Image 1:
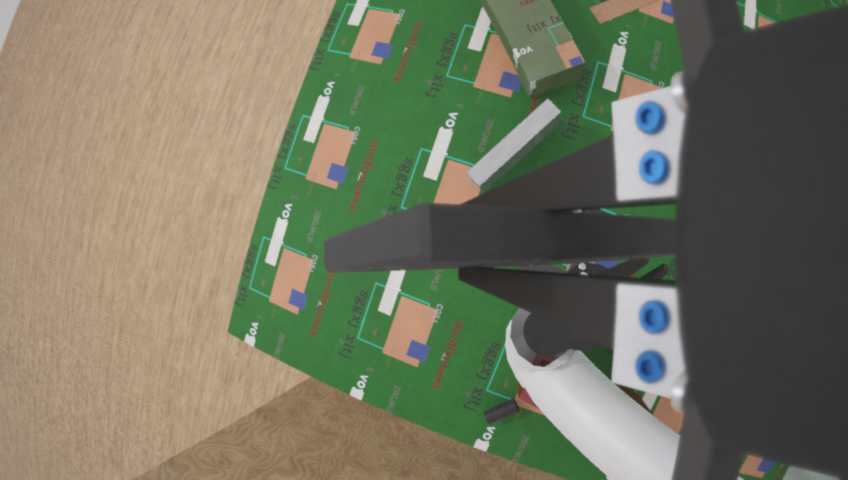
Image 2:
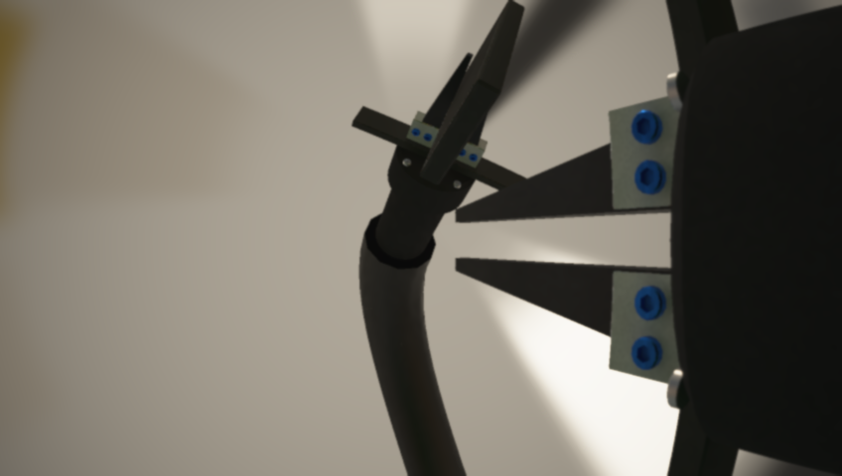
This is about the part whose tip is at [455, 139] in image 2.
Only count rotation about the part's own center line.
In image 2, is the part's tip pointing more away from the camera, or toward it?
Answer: toward
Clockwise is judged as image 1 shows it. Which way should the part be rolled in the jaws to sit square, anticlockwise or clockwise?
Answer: clockwise
